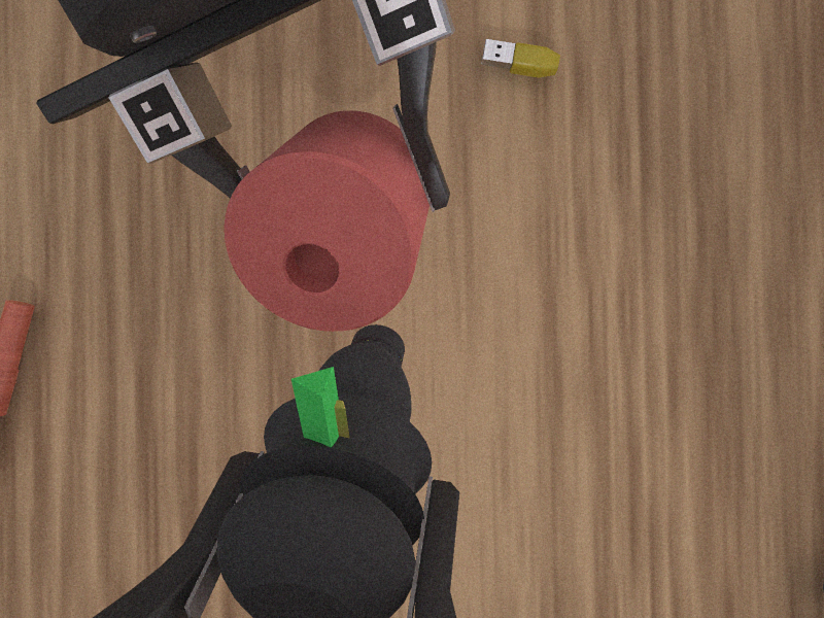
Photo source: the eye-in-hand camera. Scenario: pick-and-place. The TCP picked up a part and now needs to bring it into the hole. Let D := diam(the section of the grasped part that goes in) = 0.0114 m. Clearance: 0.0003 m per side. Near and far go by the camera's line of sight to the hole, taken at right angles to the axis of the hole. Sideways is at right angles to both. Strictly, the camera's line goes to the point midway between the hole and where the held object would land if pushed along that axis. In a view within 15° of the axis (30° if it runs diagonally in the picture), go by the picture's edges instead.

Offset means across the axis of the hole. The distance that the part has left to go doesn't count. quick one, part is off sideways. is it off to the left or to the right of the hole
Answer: to the right

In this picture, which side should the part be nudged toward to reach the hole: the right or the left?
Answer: It should be nudged toward the left.

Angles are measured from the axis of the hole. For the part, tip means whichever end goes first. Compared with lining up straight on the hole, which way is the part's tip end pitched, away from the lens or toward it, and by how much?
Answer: Toward the lens, 5°

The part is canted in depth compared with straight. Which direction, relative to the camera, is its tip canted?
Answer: Toward the camera

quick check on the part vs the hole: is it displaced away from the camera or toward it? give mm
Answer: away from the camera, 5.2 mm

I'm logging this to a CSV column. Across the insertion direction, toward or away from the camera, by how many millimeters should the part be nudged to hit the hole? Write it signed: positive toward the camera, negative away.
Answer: 5.2
